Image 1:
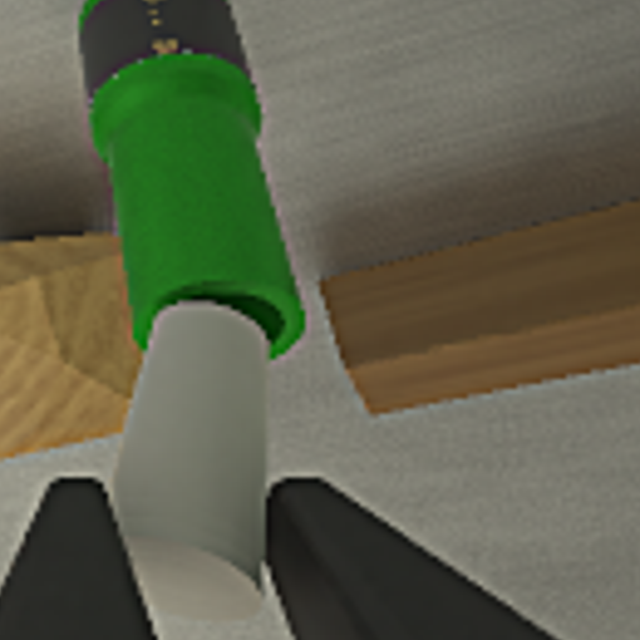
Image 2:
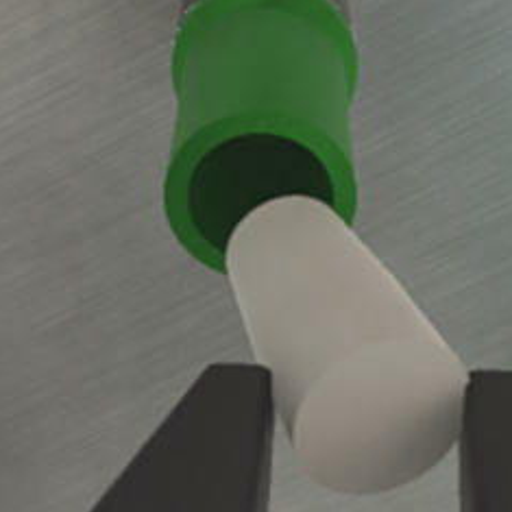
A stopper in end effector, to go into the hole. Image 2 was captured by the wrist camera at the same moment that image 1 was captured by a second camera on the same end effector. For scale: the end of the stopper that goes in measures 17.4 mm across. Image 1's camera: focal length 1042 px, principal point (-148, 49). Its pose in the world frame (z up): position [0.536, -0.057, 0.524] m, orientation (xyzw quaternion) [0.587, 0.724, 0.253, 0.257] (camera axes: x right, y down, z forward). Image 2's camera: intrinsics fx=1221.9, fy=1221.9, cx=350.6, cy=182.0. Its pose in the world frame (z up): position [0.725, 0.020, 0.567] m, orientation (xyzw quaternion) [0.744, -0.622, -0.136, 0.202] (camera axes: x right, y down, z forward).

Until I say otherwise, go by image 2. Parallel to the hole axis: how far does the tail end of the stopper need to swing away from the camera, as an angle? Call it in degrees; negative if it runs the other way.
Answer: 1
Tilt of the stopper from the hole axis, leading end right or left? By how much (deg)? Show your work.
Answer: Leading end at (286, 251)
30 mm back along its center line: (371, 397)
If it were straight, that would be at (287, 410)
The difference has a component of 84.7 px right
At about 10.1 px/mm, that's 84.7 / 10.1 = 8.4 mm
Its tail end leans asin(8.4 / 30) = 16° that way, so its leading end points left
So: 16 deg left
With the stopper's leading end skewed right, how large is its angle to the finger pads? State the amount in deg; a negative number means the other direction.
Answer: -21
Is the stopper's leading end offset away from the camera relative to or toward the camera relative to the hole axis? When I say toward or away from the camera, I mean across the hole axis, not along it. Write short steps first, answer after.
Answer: Image 2: leading end at (286, 251), hole at (260, 199)
Image 1: leading end at (209, 336), hole at (218, 328)
Let g be the gap along the axis, d the offset away from image 2's camera, and s the offset to the right in image 2
s ≈ 3.2 mm
In image 2 it looks 6.2 mm out along the axis: 0.48 g + 0.88 d - 0.02 s = 6.2
In image 1 it looks 0.9 mm out along the axis: 0.84 g - 0.5 d - 0.19 s = 0.9
Solving: g = 4.6 mm, d = 4.6 mm
So: Away
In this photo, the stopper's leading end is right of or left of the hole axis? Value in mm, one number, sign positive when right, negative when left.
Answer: 3.2
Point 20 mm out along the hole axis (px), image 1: (247, 464)
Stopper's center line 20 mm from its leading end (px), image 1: (190, 471)
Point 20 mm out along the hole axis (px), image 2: (257, 289)
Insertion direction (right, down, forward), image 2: [-0.05, -0.47, 0.88]
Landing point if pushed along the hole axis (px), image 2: (286, 232)
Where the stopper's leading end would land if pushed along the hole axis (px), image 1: (203, 308)
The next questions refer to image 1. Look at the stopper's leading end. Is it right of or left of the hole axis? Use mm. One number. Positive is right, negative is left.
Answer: -1.3
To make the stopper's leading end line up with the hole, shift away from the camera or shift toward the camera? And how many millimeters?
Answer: 5.5 mm away
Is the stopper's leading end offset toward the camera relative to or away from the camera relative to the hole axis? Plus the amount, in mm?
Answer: 5.5 mm toward
